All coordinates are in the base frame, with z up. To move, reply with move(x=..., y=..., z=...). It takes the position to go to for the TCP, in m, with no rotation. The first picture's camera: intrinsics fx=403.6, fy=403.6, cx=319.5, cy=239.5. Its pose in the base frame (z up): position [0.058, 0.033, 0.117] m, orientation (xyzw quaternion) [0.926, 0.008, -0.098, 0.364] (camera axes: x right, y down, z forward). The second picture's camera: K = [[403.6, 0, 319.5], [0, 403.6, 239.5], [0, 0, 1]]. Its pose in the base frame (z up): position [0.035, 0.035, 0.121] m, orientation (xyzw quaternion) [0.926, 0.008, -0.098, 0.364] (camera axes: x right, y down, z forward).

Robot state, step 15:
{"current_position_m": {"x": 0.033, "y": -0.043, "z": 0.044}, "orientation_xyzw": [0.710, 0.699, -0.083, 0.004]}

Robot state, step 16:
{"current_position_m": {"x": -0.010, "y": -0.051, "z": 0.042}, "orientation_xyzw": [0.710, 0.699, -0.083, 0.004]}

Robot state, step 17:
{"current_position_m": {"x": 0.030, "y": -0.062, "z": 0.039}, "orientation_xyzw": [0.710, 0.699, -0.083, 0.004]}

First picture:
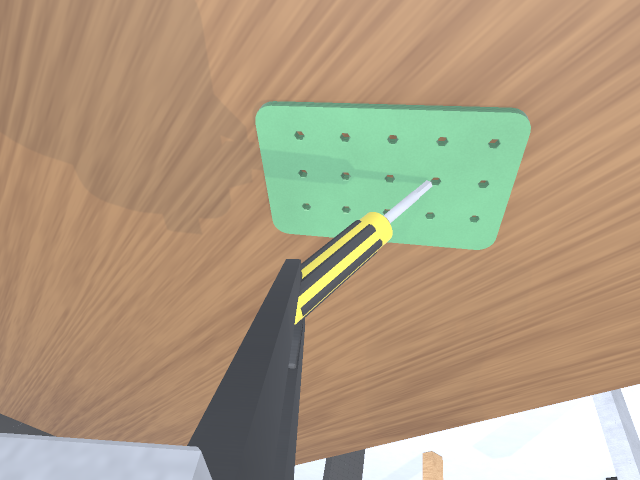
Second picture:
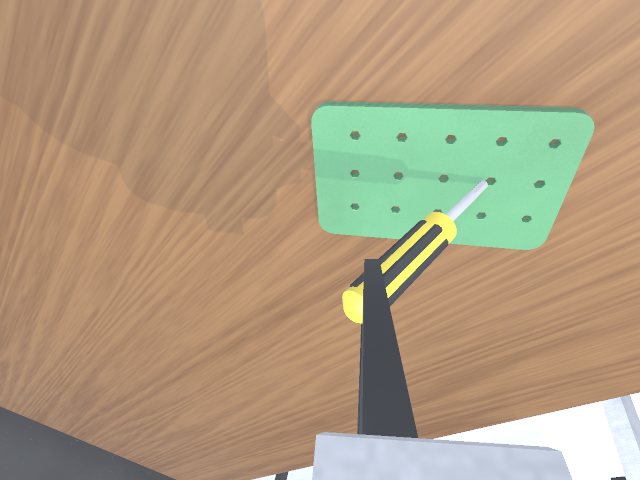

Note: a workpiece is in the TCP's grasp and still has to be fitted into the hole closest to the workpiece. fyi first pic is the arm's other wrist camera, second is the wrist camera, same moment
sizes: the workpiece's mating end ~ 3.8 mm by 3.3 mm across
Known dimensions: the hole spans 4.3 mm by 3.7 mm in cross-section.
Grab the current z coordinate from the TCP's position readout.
0.039
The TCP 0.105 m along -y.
move(x=0.030, y=-0.167, z=0.039)
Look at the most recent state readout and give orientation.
[0.710, 0.699, -0.083, 0.004]
